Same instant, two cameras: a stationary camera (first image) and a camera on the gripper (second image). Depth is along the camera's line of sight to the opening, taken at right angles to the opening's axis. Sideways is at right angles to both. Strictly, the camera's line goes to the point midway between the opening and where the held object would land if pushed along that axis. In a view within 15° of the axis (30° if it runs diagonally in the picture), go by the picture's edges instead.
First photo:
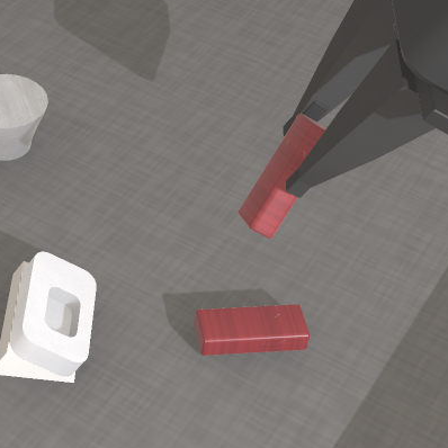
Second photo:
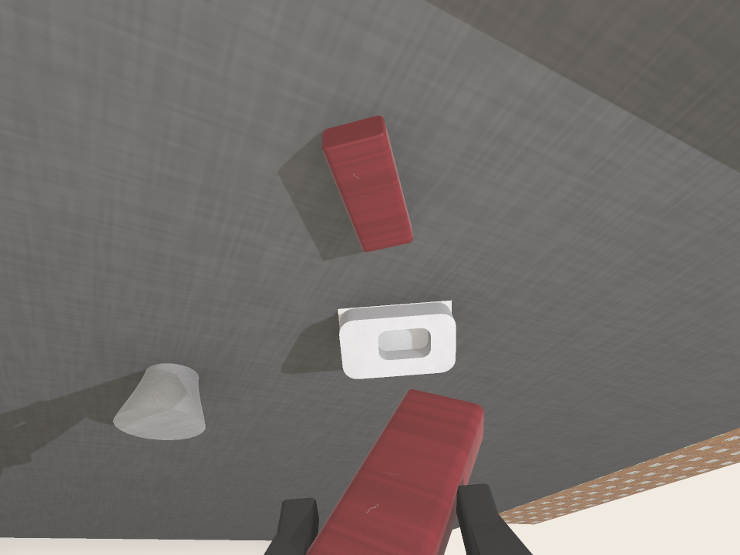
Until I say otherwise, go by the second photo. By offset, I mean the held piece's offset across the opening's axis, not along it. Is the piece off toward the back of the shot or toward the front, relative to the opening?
Toward the front
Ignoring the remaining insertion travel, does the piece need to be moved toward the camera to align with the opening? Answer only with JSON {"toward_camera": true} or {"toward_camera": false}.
{"toward_camera": false}
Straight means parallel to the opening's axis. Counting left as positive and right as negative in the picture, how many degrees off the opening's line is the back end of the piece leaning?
27°
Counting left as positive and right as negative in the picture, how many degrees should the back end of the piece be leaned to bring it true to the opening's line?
-27°
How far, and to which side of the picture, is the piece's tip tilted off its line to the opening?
27° to the right
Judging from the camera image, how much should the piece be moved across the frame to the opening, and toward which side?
7.7 mm toward the left
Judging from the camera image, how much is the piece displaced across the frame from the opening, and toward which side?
7.7 mm toward the right
